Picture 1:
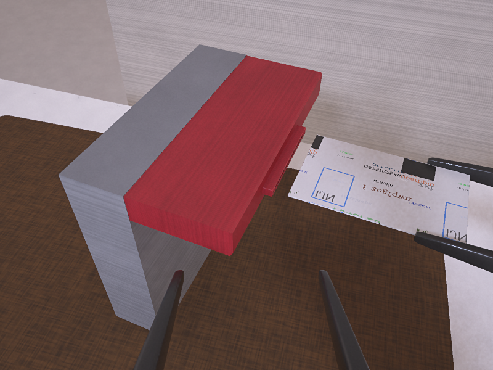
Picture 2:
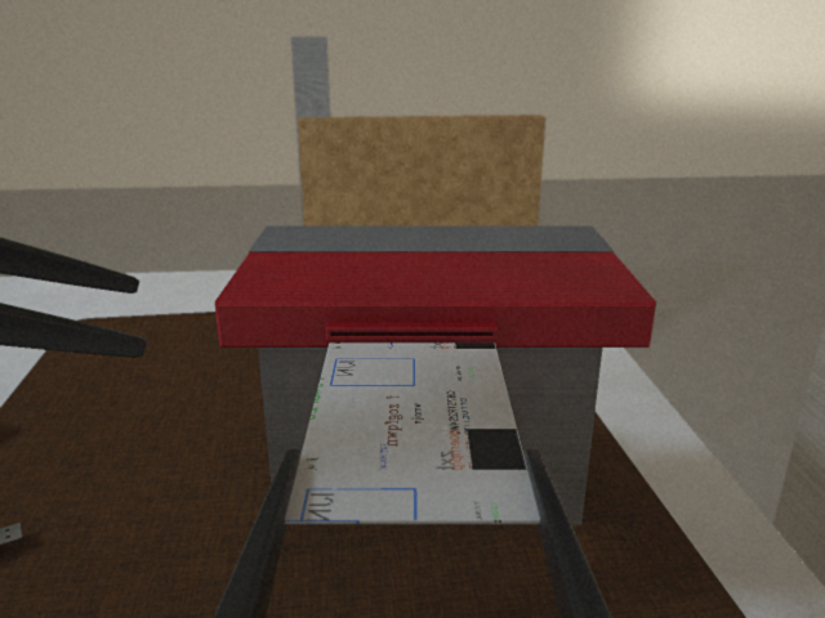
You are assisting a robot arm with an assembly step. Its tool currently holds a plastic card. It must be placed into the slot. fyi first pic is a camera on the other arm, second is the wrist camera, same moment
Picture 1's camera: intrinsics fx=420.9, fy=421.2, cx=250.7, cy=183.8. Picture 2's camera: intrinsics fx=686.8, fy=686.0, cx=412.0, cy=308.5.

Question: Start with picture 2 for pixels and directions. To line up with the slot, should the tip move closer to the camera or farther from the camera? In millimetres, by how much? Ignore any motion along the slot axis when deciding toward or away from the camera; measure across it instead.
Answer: 0.0 mm
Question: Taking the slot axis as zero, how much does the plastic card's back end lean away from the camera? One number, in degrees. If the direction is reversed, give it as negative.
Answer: 0
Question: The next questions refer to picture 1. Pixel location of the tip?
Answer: (303, 163)
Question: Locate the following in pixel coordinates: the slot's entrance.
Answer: (290, 159)
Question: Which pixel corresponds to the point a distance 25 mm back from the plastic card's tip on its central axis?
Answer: (347, 175)
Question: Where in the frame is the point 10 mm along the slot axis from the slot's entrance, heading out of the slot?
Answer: (307, 164)
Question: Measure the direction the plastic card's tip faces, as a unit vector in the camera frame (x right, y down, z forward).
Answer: [-0.93, -0.28, 0.25]
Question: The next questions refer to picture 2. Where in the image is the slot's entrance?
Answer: (411, 334)
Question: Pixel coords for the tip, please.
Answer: (412, 343)
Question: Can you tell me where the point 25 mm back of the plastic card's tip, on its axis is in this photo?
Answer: (412, 381)
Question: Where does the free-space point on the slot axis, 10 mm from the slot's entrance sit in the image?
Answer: (411, 347)
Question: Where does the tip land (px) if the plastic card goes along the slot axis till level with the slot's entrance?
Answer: (412, 334)
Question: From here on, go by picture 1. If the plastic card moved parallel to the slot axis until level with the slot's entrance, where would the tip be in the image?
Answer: (290, 159)
